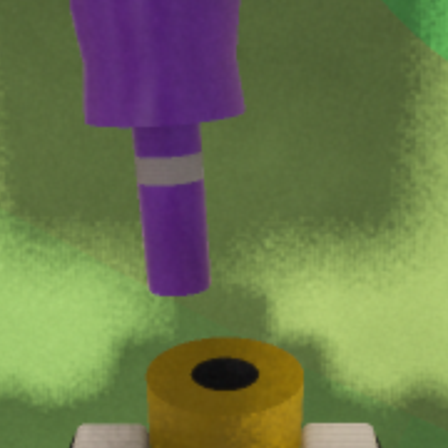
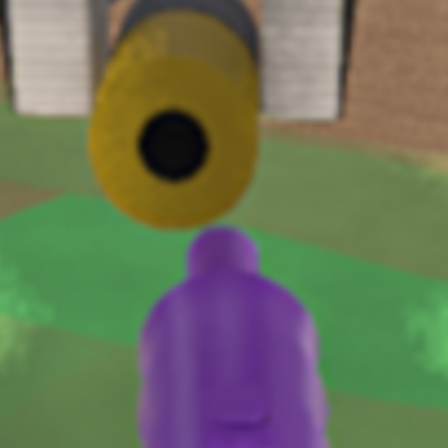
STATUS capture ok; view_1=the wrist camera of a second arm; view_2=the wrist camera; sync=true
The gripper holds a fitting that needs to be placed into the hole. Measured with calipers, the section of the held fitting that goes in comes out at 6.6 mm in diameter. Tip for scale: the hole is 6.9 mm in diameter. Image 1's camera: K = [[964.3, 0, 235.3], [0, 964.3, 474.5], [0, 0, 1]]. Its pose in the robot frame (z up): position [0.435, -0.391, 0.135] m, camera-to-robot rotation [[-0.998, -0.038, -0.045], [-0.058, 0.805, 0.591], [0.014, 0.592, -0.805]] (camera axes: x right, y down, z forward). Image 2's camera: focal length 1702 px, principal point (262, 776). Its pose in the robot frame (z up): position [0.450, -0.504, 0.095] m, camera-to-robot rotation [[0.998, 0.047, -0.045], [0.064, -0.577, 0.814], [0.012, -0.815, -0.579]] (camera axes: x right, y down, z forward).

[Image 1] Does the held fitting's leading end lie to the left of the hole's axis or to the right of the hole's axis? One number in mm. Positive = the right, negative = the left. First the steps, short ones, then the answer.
Tip at (179, 287), hole at (225, 373)
Gap along the axis ≈ 5.6 mm
Pushed straight in, it lands at (181, 335)
Its miss has a component of 42.9 px to the left
Scale that way ≈ 9.61 px/mm
Offset = 42.9 / 9.61 = 4.5 mm
Answer: -4.5

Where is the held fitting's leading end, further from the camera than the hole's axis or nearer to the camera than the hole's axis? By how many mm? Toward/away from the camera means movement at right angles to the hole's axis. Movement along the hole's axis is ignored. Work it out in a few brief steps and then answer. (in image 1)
Image 1: tip at (179, 287), hole at (225, 373)
Image 2: tip at (222, 256), hole at (173, 146)
Let g be the gap along the axis, d the offset away from image 1's camera, and s the offset to the right in image 1
s ≈ -4.5 mm
In image 1 it looks 9.0 mm out along the axis: 0.87 g + 0.49 d + 0.01 s = 9.0
In image 2 it looks 8.6 mm out along the axis: 0.28 g + 0.94 d + 0.21 s = 8.6
Solving: g = 5.6 mm, d = 8.5 mm
Answer: 8.5 mm further

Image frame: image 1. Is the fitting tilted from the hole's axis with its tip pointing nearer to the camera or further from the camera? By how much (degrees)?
9° nearer

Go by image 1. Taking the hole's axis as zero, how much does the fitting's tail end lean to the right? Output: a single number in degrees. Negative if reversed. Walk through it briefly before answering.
Tip at (179, 287)
20 mm back along its center line: (162, 81)
If it were straight, that would be at (173, 86)
The difference has a component of 11.7 px to the left
At about 10.7 px/mm, that's 11.7 / 10.7 = 1.1 mm
Its tail end leans asin(1.1 / 20) = 3° that way, so its tip points to the right
Answer: -3
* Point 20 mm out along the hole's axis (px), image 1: (224, 176)
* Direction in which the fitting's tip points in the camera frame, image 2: [-0.05, -0.70, 0.71]
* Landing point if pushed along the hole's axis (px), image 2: (223, 236)

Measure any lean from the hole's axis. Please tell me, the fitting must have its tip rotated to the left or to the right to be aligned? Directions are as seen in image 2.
To the right.

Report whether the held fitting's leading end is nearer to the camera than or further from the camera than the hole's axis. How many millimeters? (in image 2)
7.7 mm further

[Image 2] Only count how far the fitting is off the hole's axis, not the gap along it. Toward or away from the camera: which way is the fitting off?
Away from the camera
